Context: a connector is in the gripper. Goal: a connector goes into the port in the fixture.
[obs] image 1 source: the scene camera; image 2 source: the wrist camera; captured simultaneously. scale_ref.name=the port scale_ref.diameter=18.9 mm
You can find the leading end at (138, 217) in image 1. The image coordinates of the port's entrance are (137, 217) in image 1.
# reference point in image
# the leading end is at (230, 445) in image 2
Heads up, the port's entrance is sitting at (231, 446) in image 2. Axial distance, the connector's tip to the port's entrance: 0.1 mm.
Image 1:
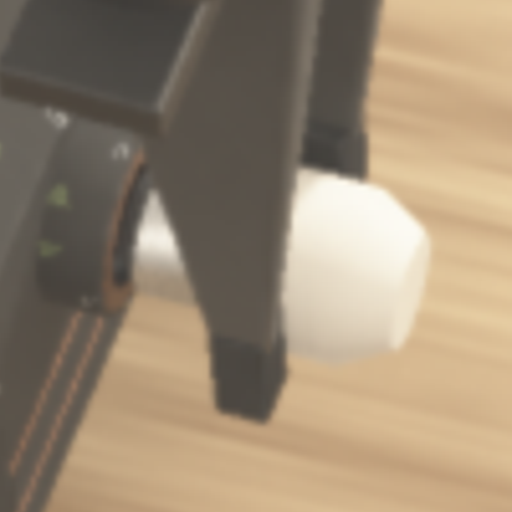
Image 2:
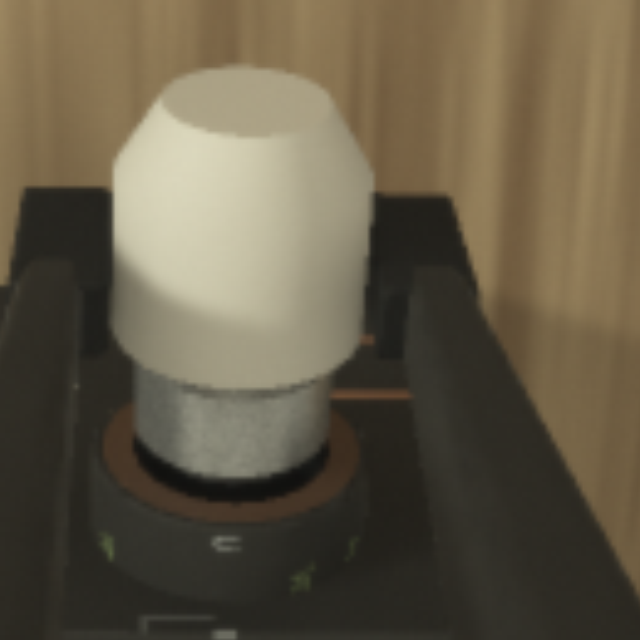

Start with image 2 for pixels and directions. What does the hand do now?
It's lined up and straight, so guide it straight in.
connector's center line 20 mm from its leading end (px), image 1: (286, 258)
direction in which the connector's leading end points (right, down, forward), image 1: [-0.95, -0.26, 0.19]
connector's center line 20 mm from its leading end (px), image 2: (239, 266)
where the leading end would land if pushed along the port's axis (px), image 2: (230, 446)
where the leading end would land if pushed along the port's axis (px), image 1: (137, 217)
